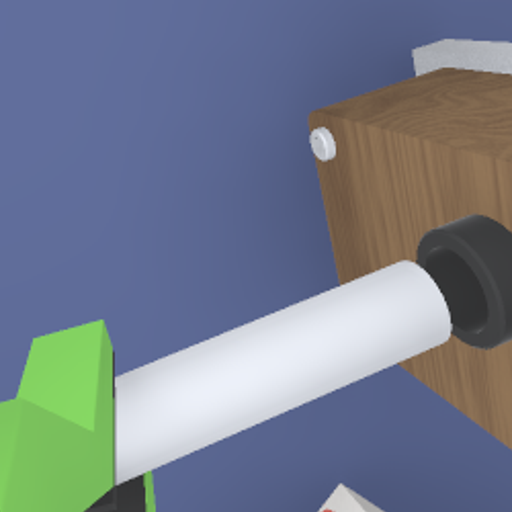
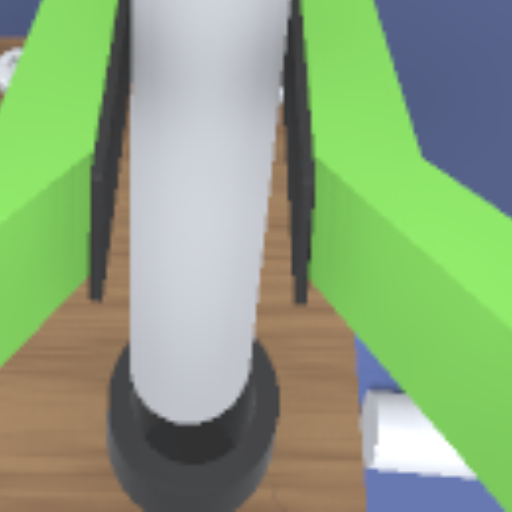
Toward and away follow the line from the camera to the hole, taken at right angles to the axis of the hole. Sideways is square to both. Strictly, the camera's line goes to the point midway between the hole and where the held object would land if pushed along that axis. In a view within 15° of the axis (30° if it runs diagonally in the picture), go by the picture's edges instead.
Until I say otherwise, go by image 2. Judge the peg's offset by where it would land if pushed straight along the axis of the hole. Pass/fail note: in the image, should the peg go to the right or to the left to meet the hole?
To the right
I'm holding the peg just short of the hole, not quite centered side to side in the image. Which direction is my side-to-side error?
Leftward.
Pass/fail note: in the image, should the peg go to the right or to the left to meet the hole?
To the right
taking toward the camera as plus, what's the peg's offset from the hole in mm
-1 mm
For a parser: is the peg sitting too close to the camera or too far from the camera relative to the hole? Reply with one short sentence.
It is too far from the camera.
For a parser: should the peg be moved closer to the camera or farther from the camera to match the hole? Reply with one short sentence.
It should be moved closer to the camera.
